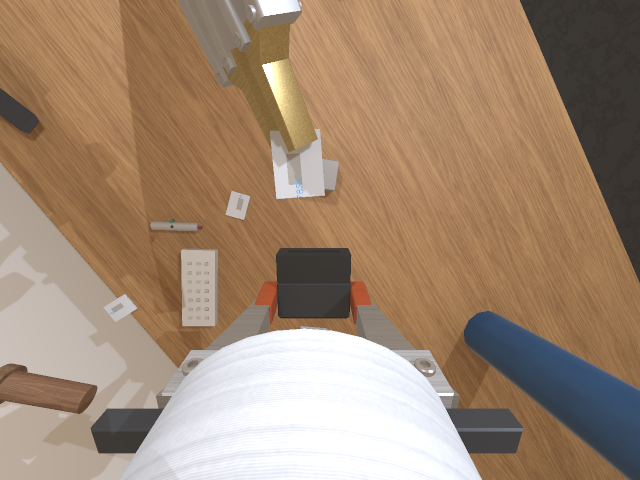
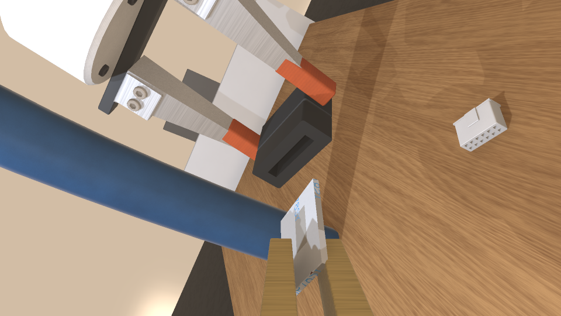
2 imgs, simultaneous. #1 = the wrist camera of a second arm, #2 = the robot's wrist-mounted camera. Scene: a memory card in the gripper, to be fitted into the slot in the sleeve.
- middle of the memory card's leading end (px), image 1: (300, 197)
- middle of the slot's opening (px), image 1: (313, 251)
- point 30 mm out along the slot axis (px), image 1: (313, 192)
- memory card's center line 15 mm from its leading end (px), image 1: (298, 166)
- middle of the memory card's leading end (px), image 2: (298, 201)
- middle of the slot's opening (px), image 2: (289, 157)
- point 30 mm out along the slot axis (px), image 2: (282, 214)
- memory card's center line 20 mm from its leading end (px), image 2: (301, 249)
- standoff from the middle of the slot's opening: 27.2 mm
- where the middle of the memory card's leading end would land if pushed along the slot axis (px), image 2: (302, 150)
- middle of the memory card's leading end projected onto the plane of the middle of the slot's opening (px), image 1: (301, 250)
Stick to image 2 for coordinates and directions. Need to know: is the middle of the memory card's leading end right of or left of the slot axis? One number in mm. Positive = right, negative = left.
5.0
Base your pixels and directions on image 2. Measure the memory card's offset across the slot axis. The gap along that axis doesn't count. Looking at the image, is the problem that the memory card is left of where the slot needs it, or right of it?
It's right of it.
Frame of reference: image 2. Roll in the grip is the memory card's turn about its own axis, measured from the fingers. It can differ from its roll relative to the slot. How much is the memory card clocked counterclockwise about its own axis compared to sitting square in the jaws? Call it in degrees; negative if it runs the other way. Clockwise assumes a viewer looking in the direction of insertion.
-25
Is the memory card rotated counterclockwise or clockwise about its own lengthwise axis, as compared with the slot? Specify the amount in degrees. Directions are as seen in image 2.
counterclockwise, 9 deg
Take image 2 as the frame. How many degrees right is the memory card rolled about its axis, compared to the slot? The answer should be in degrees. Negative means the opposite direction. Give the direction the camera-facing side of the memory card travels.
-9
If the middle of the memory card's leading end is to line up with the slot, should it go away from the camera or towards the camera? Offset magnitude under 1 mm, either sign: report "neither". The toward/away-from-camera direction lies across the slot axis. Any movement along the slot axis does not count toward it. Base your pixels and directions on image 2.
away
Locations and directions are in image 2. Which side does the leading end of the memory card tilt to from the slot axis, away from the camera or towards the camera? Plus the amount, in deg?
away, 1 deg
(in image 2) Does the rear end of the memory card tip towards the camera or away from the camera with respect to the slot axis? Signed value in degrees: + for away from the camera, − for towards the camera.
-1
